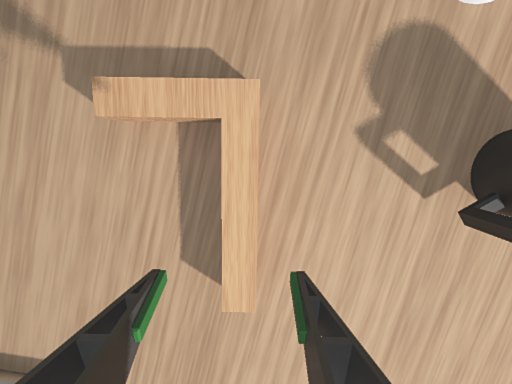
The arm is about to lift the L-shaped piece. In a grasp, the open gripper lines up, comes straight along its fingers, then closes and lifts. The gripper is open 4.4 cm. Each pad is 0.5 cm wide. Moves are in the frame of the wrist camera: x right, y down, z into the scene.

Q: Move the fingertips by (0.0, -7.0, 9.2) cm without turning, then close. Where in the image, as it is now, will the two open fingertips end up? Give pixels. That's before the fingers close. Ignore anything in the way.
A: (210, 133) and (274, 134)

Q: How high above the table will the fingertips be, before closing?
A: 2.8 cm

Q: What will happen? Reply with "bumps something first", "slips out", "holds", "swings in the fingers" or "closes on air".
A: holds

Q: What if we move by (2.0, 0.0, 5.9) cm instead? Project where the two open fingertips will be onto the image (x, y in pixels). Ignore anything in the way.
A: (234, 244) and (312, 245)

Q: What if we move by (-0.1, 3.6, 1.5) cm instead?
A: (177, 351) and (283, 353)

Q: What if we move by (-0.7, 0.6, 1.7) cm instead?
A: (161, 277) and (267, 279)

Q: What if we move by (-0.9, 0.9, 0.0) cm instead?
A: (140, 301) and (263, 302)
